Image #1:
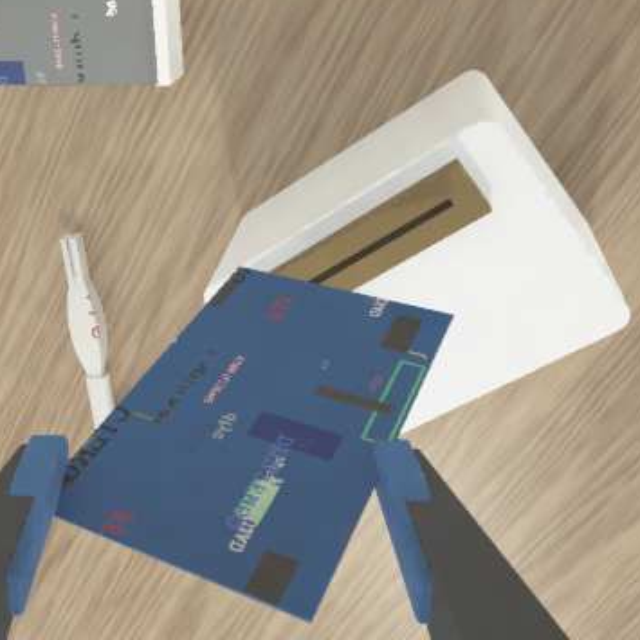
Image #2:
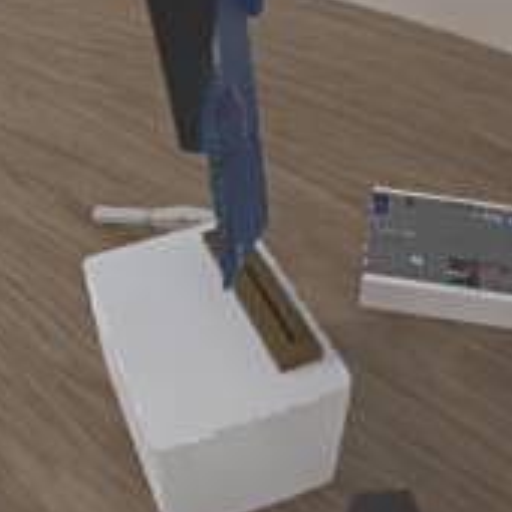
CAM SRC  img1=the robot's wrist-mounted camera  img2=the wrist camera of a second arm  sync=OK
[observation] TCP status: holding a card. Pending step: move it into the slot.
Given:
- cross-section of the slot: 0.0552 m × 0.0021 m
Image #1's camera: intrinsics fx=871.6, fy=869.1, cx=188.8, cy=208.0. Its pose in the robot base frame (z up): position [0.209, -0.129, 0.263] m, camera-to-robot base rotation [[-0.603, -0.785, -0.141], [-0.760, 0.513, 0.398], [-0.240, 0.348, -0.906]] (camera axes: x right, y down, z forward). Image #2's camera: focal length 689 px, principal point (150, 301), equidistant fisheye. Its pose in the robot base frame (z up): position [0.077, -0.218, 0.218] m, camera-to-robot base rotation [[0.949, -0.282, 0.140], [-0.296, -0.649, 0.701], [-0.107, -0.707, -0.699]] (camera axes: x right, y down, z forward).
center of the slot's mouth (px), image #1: (354, 258)
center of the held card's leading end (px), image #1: (340, 290)
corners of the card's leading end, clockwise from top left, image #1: (244, 266), (448, 312), (447, 315), (244, 269)
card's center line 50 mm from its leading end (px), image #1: (251, 422)
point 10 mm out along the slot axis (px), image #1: (351, 275)
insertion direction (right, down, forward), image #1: [0.24, -0.35, 0.91]
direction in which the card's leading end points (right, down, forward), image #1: [0.48, -0.45, 0.75]
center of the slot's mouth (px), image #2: (258, 284)
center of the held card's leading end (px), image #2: (248, 253)
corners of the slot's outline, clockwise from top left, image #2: (224, 237), (229, 235), (297, 340), (290, 343)
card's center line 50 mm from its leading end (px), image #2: (231, 100)
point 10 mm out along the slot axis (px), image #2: (258, 262)
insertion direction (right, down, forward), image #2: [0.11, 0.71, 0.70]
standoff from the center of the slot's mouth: 11.0 mm
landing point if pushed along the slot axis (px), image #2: (249, 278)
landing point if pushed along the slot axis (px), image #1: (344, 271)
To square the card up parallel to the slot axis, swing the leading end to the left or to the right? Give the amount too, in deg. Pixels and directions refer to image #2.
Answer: left, 5 degrees
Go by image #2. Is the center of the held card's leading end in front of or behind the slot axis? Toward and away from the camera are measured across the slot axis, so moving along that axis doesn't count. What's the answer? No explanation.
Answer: behind
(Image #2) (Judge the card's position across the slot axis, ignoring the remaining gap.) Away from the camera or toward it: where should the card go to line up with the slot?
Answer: Toward it
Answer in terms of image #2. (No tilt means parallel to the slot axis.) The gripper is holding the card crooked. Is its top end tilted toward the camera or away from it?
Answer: away
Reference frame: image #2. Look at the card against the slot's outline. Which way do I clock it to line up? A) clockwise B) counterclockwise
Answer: B
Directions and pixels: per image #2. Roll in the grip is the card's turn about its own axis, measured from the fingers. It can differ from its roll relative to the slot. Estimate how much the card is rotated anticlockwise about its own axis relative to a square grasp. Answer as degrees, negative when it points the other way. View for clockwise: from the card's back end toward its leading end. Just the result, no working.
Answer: 4
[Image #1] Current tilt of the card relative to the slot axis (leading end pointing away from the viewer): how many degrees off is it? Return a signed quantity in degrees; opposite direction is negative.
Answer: -11
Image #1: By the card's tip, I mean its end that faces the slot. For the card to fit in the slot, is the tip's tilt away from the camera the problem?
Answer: No
